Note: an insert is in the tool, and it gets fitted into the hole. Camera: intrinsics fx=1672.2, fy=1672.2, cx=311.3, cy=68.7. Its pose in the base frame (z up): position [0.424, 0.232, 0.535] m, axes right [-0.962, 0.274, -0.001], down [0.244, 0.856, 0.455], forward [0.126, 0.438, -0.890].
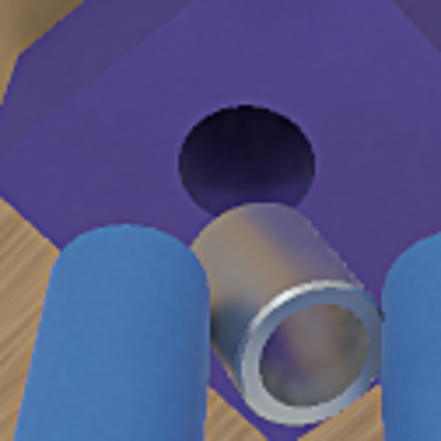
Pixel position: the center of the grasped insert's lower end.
(252,270)

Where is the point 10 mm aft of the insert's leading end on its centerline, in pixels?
(291,324)

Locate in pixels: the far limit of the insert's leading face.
(251,335)

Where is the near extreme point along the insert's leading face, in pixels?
(254,203)

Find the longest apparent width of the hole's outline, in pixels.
137 px

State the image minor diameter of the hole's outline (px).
118 px

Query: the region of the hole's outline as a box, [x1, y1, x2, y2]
[178, 105, 315, 223]

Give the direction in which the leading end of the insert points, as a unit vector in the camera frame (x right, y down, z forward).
[-0.36, -0.36, 0.86]

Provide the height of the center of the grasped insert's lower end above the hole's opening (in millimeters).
19.9 mm

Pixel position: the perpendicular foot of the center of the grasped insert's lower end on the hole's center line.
(239,277)

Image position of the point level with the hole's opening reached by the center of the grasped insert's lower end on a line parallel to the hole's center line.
(259,158)

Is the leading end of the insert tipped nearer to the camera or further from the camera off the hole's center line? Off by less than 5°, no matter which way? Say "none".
further

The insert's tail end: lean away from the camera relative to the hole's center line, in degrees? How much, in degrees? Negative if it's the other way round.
-6

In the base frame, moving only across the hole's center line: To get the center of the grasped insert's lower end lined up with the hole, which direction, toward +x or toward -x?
+x

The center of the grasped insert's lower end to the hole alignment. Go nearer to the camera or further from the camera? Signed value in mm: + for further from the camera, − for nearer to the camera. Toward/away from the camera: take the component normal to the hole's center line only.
0.9

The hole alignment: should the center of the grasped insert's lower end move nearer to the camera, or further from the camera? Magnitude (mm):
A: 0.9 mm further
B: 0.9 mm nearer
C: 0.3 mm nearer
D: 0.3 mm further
A

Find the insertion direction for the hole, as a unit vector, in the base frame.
[0.00, 0.00, -1.00]

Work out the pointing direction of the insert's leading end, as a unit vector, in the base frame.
[0.37, -0.03, -0.93]

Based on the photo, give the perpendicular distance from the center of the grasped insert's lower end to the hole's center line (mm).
1.5 mm
